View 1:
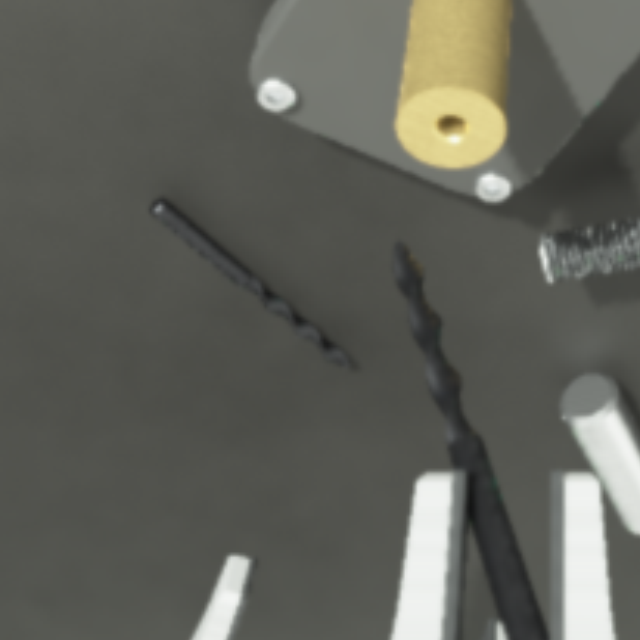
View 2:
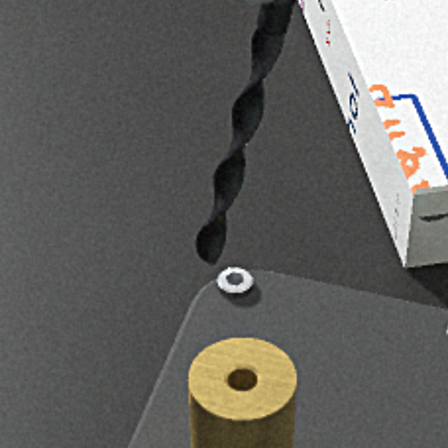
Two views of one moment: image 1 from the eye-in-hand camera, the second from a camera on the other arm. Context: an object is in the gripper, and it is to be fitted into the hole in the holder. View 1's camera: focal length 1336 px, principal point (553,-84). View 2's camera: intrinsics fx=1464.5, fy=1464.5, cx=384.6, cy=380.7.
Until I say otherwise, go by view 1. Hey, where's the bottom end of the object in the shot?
(402,251)
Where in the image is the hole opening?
(451,128)
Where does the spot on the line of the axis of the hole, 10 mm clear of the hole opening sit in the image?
(445,192)
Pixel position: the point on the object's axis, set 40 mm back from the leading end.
(506,574)
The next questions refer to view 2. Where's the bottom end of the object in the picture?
(205,257)
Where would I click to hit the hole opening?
(242,377)
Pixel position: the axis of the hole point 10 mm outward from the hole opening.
(242,319)
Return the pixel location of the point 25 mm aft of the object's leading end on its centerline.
(266,45)
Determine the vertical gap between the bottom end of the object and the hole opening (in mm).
19.6 mm
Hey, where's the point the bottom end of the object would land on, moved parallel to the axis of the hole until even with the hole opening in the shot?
(209,376)
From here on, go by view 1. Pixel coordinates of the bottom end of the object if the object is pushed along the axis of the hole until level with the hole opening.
(418,120)
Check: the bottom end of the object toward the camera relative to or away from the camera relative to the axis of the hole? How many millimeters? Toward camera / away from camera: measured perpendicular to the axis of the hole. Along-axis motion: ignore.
toward, 0.8 mm
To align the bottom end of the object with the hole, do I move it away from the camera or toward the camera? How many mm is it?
away, 0.8 mm
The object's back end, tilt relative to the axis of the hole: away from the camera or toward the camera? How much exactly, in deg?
toward, 11°
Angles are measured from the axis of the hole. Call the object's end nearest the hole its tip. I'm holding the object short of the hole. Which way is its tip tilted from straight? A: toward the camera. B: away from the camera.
B
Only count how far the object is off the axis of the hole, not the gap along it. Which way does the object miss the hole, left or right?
left
